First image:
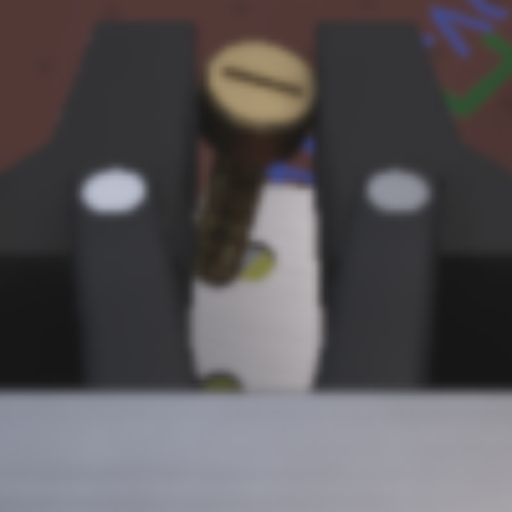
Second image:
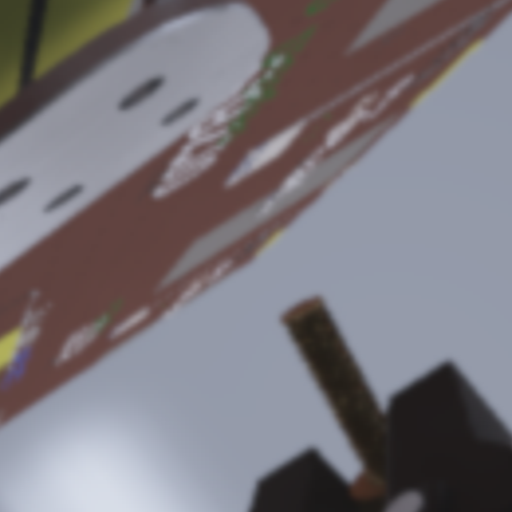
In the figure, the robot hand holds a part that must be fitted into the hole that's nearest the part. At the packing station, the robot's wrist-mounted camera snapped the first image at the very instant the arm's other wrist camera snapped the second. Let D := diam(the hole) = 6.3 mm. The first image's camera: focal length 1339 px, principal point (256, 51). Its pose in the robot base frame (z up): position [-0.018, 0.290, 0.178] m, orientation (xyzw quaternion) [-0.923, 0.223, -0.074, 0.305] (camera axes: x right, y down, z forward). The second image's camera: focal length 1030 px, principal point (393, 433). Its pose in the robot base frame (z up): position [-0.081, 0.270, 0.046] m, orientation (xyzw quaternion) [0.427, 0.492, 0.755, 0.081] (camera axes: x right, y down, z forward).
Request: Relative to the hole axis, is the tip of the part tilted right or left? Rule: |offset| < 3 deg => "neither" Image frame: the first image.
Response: left
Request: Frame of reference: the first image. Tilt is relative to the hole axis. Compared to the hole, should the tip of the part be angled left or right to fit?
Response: Right.
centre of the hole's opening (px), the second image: (141, 93)
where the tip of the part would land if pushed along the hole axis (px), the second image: (151, 93)
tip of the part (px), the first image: (214, 267)
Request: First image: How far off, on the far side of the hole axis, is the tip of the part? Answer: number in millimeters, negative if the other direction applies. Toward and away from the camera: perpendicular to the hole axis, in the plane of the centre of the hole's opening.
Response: 3
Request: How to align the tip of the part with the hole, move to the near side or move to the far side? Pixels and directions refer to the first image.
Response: near side
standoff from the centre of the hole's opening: 29 mm
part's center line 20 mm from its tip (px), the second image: (376, 447)
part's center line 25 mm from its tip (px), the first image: (254, 113)
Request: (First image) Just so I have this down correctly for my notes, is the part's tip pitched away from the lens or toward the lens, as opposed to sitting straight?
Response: Toward
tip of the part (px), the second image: (300, 307)
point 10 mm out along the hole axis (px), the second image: (195, 170)
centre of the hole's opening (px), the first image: (220, 393)
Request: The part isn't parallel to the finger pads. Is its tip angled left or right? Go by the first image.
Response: left
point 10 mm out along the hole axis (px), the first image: (218, 361)
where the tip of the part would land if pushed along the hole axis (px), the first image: (220, 374)
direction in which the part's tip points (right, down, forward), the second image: [-0.44, -0.82, -0.36]
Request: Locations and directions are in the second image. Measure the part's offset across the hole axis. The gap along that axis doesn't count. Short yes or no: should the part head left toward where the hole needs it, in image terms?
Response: Yes
